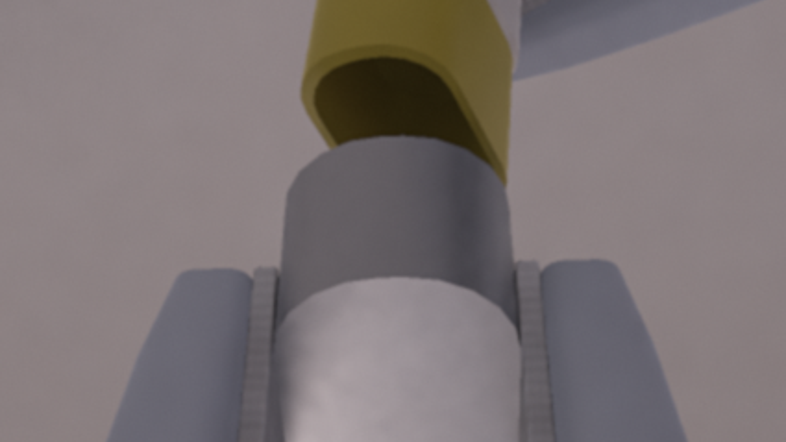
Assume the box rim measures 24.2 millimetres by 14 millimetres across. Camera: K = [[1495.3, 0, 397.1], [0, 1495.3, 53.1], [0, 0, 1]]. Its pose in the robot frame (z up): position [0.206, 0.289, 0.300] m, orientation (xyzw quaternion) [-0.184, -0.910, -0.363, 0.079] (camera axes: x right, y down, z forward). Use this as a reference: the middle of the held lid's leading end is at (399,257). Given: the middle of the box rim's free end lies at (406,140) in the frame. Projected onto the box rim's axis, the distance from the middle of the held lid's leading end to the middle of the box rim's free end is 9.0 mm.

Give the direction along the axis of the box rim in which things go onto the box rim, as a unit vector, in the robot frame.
[-0.37, 0.03, -0.93]
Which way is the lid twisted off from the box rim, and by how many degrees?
Clockwise, 20°
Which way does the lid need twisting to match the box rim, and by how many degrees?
Counterclockwise, 20°
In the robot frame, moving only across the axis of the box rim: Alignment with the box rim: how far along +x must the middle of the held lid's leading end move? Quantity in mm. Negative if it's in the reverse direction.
-1.1
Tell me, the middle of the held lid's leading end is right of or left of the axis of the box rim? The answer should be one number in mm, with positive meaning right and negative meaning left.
0.5
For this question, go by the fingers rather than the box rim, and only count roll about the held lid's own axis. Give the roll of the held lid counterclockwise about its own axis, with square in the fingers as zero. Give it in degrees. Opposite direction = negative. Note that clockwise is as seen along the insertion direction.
0
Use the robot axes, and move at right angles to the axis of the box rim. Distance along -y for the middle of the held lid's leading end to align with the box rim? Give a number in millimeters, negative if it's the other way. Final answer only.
4.8
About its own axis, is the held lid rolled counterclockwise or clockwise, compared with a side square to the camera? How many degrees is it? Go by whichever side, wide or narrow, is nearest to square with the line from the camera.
2° counterclockwise
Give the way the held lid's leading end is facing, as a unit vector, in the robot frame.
[-0.26, 0.10, -0.96]
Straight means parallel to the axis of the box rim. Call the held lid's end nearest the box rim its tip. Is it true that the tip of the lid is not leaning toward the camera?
Yes
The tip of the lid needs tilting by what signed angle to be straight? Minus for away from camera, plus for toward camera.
+6°
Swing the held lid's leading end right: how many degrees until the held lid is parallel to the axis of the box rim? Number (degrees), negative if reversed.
5
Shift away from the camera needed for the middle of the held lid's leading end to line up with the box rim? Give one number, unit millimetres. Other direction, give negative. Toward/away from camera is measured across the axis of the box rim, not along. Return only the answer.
-4.9
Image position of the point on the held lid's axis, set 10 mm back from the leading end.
(399,349)
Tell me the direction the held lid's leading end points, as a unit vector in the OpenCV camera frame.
[0.00, -0.64, 0.77]
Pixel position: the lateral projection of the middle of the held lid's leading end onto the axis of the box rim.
(397,221)
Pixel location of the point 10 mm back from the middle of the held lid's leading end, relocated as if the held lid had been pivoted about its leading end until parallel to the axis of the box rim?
(389,356)
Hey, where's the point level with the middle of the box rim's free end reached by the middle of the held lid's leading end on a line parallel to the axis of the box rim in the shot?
(408,176)
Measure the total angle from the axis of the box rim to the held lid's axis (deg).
7
